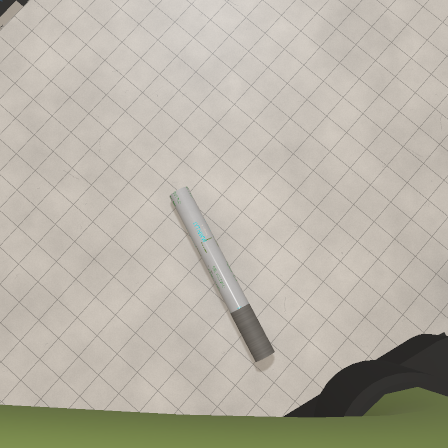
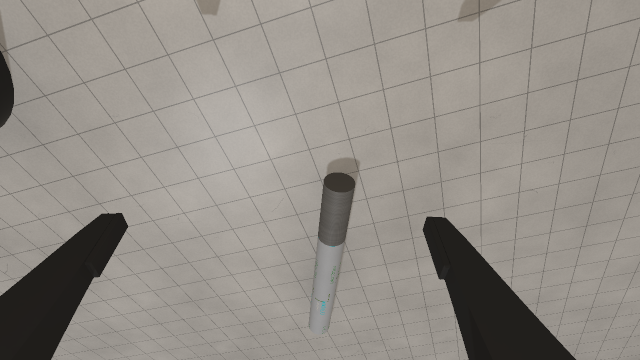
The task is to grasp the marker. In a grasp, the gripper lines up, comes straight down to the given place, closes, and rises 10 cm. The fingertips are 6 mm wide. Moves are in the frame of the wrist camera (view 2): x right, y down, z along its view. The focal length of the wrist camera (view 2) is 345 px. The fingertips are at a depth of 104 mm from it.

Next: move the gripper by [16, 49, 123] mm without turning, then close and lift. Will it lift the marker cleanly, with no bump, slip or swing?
Yes.

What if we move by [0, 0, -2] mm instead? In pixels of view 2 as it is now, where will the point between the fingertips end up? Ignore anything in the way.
[275, 221]

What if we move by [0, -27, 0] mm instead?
[276, 131]

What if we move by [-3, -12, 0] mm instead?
[265, 182]

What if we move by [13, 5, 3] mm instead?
[320, 234]
